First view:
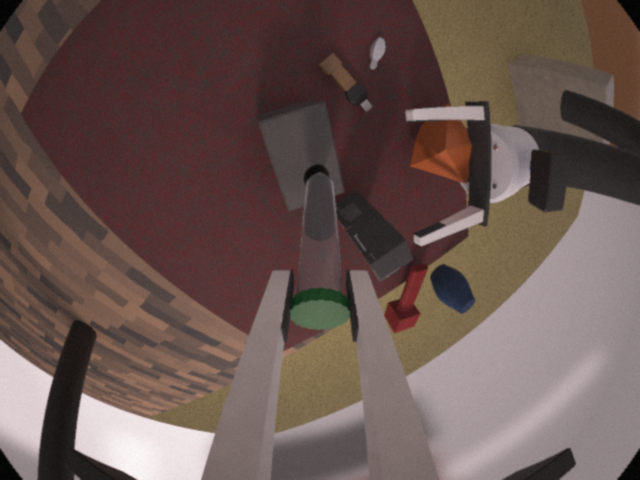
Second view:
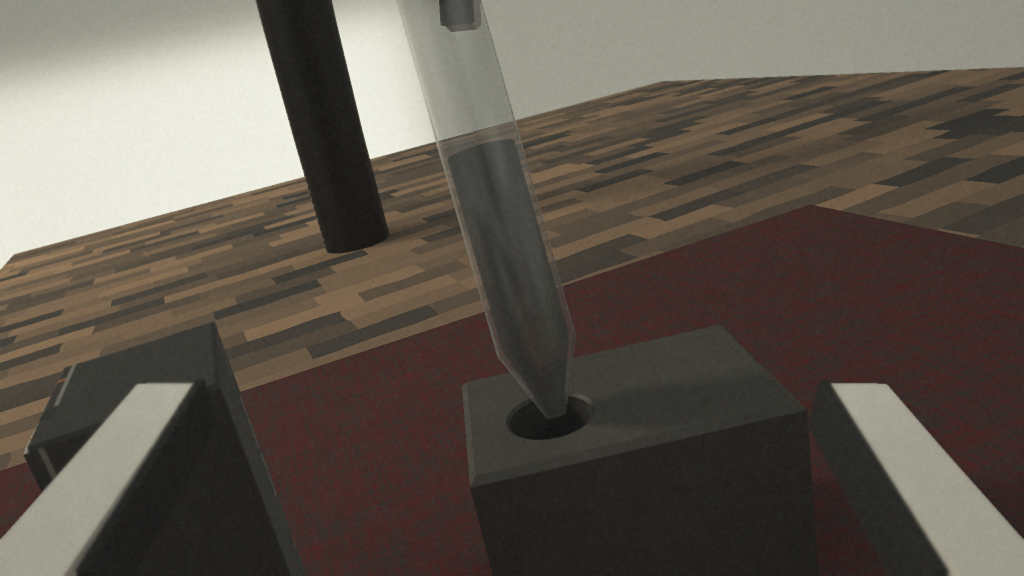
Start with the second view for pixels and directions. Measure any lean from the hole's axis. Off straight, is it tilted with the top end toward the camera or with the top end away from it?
Top away
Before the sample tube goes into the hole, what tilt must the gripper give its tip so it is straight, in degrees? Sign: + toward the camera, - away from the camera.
-17°
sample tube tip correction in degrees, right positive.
-4
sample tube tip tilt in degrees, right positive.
4
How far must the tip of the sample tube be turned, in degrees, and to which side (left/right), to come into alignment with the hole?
4 degrees, left
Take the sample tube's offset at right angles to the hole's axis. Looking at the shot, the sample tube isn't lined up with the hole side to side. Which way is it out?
Right
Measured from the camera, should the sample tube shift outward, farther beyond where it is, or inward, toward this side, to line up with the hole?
Outward
